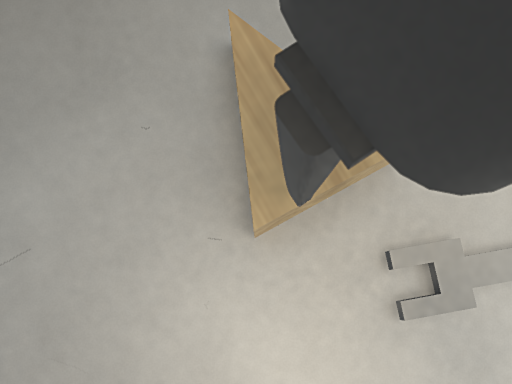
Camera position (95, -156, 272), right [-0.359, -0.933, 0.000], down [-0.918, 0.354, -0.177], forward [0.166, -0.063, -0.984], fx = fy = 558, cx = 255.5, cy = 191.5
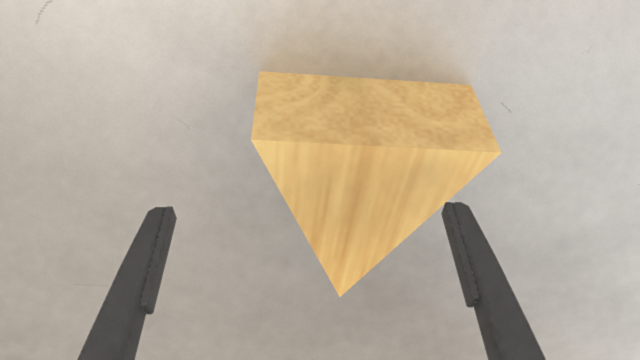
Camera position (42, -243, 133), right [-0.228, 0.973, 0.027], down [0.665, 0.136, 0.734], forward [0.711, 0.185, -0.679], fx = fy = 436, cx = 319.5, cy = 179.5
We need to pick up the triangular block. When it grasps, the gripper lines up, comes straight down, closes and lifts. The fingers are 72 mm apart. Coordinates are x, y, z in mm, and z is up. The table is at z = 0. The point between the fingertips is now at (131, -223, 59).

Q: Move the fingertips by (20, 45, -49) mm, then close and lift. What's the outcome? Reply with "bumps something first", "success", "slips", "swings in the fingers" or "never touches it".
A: bumps something first

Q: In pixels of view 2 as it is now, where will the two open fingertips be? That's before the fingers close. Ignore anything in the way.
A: (317, 159) and (497, 156)

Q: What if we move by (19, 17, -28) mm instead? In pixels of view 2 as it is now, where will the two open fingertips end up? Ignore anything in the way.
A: (242, 189) and (447, 186)

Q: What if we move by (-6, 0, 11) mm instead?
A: (165, 232) and (463, 227)

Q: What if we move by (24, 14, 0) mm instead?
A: (222, 264) and (451, 260)

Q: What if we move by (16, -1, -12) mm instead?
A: (178, 212) and (408, 209)

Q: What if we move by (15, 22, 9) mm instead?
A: (247, 278) and (497, 273)
